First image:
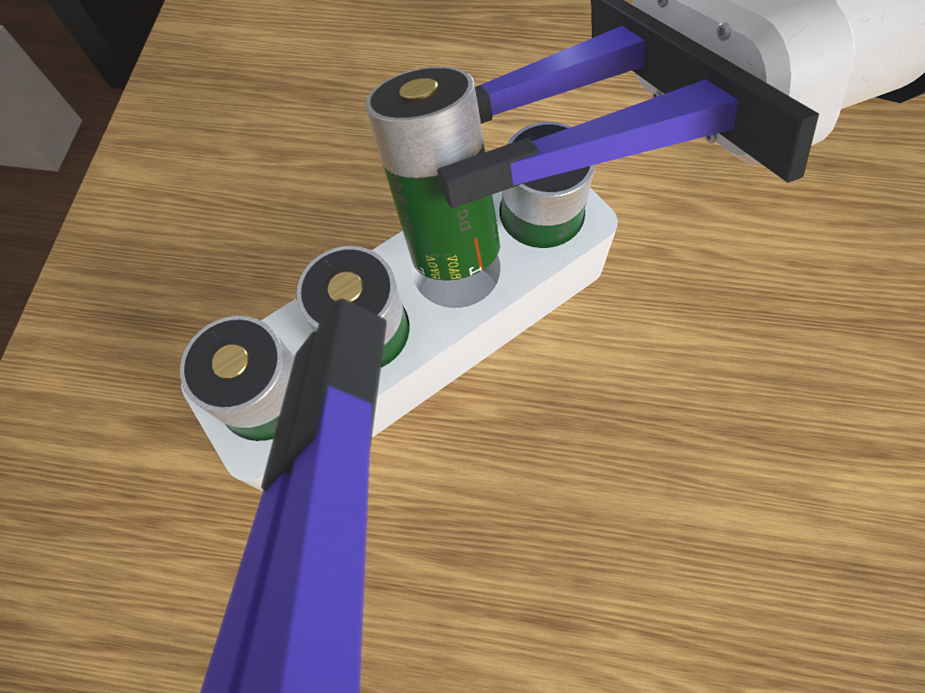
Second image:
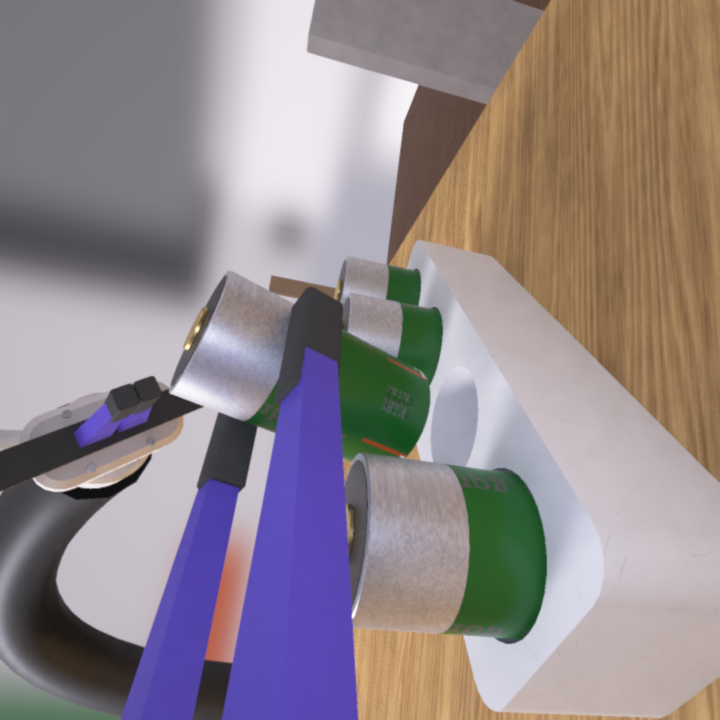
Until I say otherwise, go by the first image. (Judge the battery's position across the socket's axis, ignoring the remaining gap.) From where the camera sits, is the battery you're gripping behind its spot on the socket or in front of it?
In front

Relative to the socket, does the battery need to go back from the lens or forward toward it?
Back from the lens, 2.6 mm.

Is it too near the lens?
Yes

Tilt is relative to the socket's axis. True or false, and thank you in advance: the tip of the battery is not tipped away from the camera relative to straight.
True

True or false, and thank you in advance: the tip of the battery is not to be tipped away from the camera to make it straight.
False

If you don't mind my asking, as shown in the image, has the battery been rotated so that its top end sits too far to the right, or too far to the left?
Its top end sits 6° too far to the left.

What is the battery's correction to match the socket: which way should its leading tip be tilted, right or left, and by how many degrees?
Left, 6 degrees
